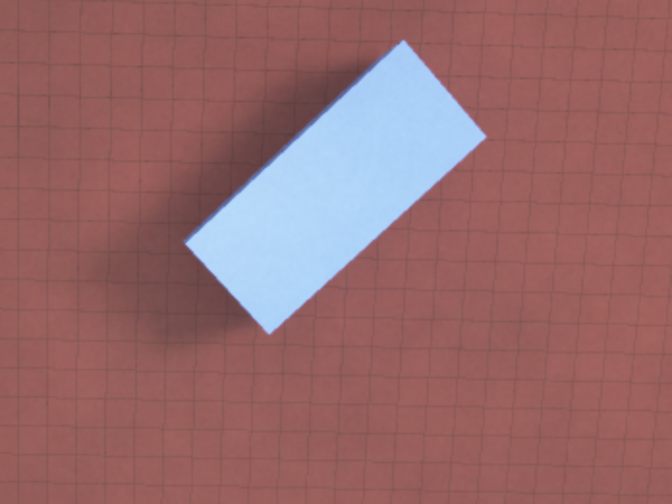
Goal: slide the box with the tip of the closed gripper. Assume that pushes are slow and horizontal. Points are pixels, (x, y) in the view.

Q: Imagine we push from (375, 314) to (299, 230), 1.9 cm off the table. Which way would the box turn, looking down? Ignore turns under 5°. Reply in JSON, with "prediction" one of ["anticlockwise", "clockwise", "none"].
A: {"prediction": "clockwise"}
